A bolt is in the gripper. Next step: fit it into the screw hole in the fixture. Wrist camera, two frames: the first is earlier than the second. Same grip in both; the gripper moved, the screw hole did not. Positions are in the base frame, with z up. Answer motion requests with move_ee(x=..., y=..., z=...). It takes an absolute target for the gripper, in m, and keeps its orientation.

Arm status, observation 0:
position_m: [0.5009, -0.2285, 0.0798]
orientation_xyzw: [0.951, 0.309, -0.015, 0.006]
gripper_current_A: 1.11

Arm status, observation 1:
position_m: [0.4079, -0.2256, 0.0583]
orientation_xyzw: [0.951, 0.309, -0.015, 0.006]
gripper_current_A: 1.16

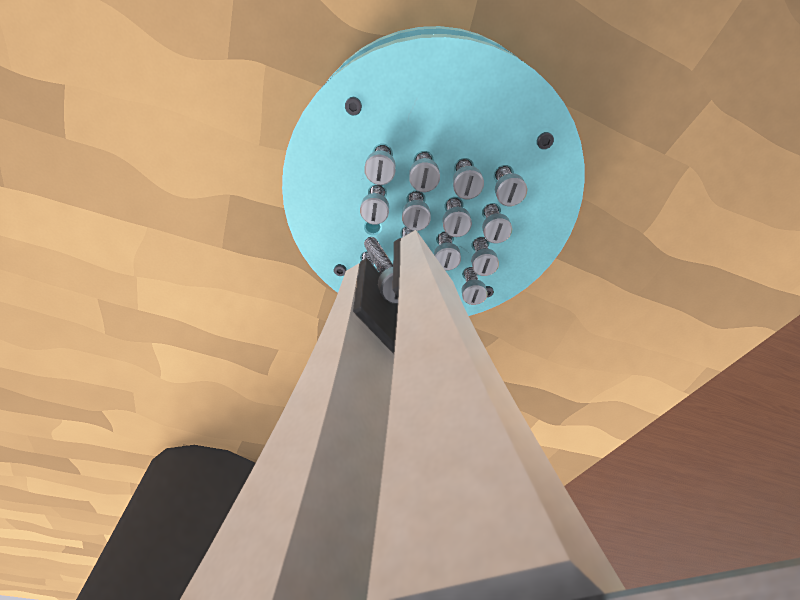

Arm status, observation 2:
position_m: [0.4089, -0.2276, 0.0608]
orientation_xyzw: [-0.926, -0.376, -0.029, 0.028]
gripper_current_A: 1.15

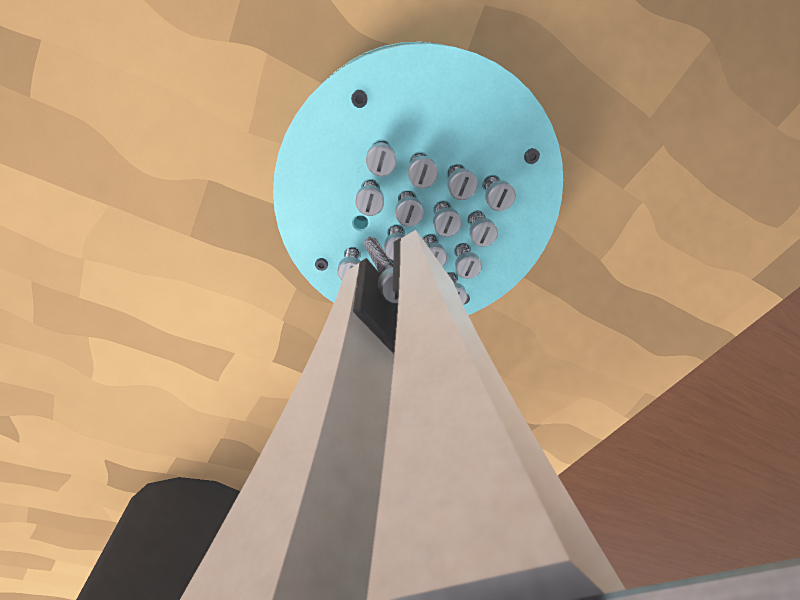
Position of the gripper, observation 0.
[0.5009, -0.2285, 0.0798]
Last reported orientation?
[-0.926, -0.376, -0.029, 0.028]
